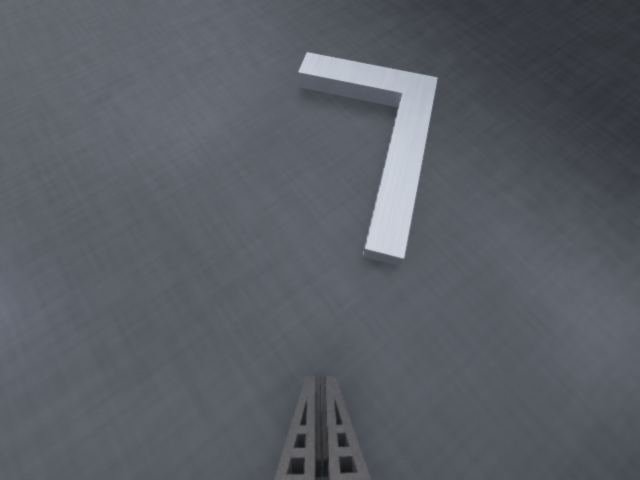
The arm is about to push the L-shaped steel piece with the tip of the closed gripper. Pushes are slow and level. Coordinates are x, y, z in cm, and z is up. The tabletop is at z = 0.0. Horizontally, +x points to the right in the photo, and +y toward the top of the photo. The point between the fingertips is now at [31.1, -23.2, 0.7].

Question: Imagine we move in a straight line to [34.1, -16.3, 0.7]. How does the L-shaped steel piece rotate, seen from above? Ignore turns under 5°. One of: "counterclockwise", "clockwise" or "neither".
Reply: neither

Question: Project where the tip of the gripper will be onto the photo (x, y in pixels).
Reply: [378, 231]

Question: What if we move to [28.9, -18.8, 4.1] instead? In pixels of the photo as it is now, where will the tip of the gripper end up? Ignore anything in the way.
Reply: [260, 255]
